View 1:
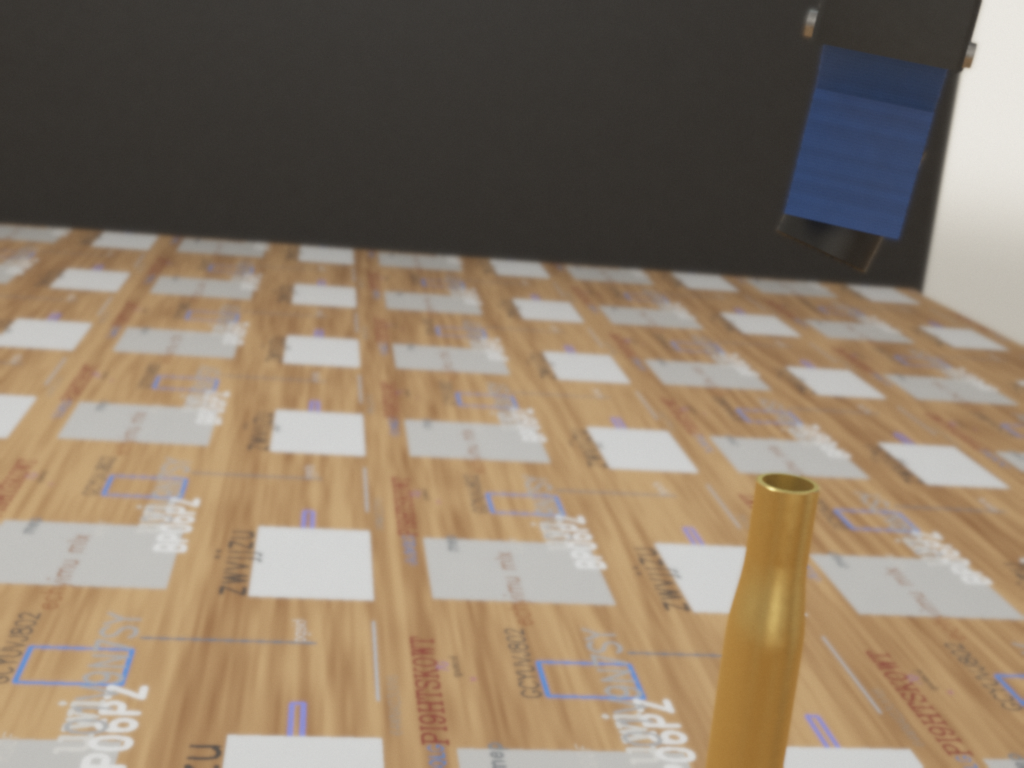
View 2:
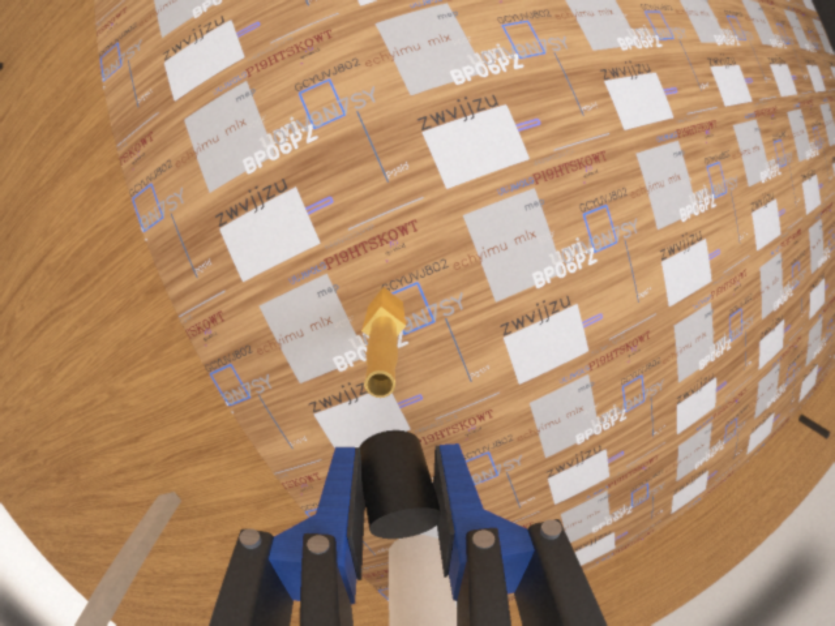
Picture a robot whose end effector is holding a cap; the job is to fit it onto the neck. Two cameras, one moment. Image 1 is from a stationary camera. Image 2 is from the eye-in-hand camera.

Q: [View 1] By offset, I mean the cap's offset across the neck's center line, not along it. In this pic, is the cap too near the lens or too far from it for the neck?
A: Too far
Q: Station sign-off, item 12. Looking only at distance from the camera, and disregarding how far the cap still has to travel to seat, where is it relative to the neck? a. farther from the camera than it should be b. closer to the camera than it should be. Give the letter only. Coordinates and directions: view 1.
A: a
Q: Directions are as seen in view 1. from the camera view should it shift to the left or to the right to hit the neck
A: to the right
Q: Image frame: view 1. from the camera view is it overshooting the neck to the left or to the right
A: to the left
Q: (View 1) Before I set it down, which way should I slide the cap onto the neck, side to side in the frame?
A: Right
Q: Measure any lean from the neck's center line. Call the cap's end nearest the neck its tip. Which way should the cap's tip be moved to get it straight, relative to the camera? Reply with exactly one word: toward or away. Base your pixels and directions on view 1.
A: away
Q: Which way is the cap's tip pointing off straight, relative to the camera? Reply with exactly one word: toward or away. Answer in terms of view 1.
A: toward
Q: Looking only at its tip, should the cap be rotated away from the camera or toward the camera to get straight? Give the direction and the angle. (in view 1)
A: Away from the camera, 9°
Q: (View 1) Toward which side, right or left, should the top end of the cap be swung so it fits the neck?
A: left
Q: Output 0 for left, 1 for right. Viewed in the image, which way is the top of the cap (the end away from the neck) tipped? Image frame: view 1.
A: 1
